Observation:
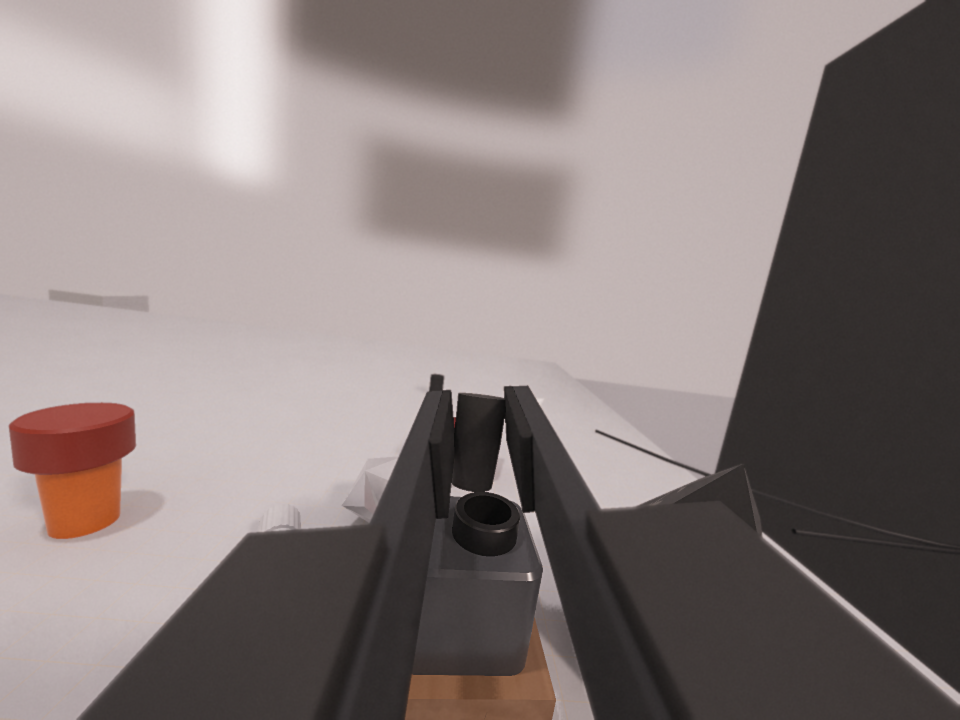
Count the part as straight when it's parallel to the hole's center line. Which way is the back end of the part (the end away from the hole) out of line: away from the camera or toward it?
Away from the camera
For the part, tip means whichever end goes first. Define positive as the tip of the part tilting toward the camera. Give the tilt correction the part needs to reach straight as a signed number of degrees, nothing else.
-12
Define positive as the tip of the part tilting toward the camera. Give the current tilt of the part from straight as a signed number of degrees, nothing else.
12
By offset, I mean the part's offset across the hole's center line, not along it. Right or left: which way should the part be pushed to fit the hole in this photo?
It should be pushed to the right.
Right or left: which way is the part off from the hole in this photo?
It's off to the left.
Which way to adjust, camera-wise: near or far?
Far.
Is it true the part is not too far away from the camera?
Yes
